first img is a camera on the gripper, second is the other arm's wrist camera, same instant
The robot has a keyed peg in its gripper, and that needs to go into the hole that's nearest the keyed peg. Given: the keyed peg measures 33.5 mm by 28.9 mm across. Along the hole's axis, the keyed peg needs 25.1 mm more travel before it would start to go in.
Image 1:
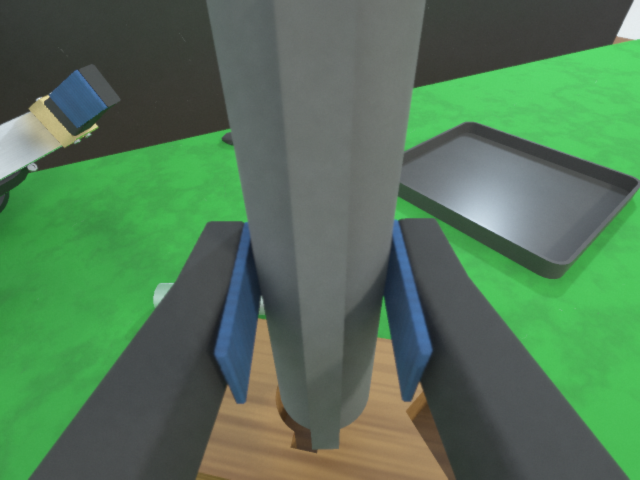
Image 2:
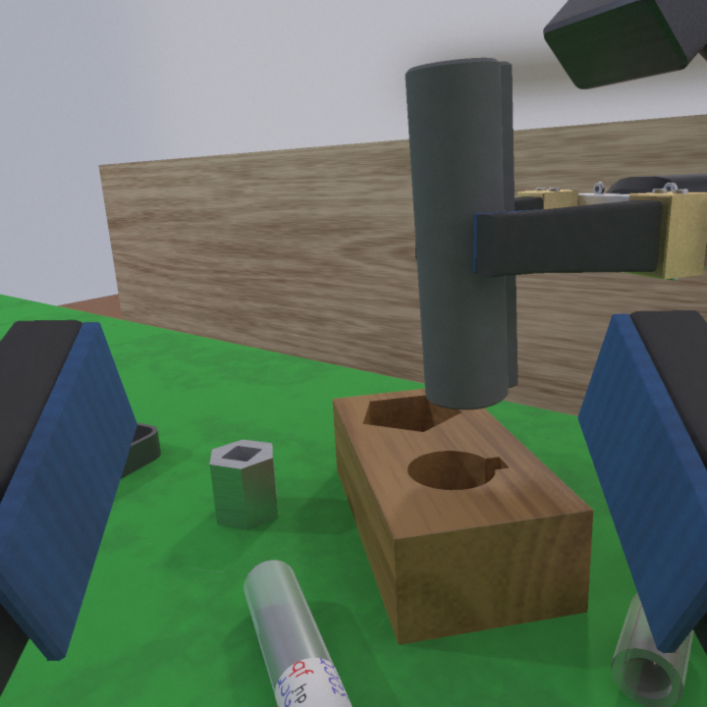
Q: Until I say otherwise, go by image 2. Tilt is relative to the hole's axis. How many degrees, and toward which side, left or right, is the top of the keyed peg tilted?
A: 2.1 degrees, left
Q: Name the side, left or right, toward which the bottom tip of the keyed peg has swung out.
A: right
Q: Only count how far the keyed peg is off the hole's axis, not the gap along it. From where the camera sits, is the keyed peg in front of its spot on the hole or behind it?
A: behind
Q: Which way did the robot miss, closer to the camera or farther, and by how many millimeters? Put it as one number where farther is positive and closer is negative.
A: +7.6 mm
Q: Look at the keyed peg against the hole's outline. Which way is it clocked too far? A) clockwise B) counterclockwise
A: B
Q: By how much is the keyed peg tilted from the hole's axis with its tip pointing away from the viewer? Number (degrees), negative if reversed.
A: 1.5
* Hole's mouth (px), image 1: (315, 394)
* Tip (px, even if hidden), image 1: (324, 386)
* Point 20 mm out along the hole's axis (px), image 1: (313, 368)
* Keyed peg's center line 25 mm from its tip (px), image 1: (323, 340)
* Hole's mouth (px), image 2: (450, 469)
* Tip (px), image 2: (466, 395)
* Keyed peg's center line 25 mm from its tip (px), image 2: (463, 327)
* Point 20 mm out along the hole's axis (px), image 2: (450, 416)
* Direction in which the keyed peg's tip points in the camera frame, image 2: [0.09, 0.95, 0.30]
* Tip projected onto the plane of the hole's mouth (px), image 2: (466, 460)
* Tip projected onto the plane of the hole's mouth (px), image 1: (325, 417)
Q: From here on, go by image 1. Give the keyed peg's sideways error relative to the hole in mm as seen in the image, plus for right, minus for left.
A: +3.4 mm
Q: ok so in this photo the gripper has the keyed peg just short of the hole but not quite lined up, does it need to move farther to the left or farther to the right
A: farther to the left
